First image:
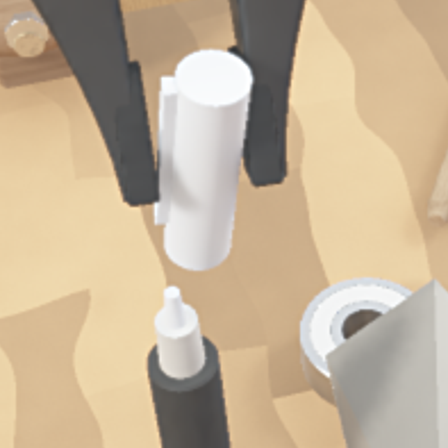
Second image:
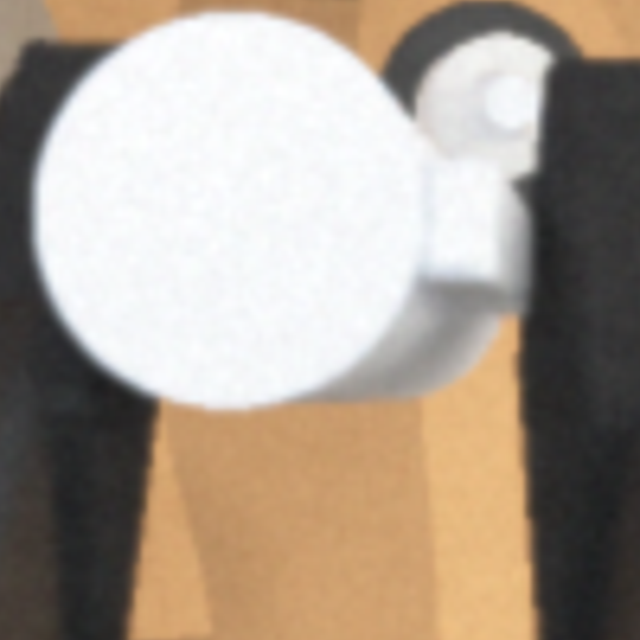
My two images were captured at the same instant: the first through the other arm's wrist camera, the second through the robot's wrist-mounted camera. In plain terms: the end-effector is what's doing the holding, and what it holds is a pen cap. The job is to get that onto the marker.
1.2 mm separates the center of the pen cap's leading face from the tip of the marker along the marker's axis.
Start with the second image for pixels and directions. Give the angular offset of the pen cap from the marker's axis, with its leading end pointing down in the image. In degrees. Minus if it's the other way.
6

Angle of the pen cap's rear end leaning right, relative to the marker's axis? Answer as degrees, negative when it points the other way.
-8

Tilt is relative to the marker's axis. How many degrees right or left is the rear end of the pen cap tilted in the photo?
8° left.

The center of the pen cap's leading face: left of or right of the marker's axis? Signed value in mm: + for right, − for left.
-6.9

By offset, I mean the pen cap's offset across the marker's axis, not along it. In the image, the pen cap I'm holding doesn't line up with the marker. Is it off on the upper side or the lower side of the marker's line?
lower

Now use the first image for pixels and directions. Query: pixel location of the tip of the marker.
(171, 292)

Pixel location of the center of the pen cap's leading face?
(197, 244)

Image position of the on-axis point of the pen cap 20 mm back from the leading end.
(203, 181)

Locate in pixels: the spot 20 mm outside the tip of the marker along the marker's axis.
(160, 224)

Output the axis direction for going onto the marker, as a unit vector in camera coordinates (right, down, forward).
[0.05, 0.73, 0.68]

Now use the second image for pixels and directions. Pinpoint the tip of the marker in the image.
(511, 101)

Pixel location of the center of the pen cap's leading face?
(391, 282)

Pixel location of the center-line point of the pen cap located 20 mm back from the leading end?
(343, 260)

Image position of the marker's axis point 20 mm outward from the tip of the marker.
(543, 88)

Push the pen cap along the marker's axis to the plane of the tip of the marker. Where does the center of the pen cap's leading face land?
(390, 281)

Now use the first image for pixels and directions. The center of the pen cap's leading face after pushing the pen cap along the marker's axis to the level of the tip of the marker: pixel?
(197, 248)

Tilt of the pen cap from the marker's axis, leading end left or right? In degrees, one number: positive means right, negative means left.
-8
